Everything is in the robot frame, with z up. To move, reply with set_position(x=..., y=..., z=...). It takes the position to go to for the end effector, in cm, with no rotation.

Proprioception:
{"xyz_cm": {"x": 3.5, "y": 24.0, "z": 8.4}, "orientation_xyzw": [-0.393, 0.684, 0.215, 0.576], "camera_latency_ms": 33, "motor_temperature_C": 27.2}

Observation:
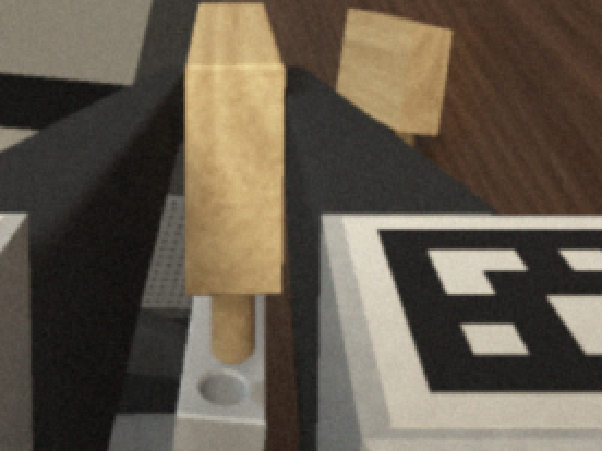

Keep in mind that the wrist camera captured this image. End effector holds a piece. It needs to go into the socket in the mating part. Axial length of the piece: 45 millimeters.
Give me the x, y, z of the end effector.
{"x": 3.5, "y": 24.0, "z": 8.4}
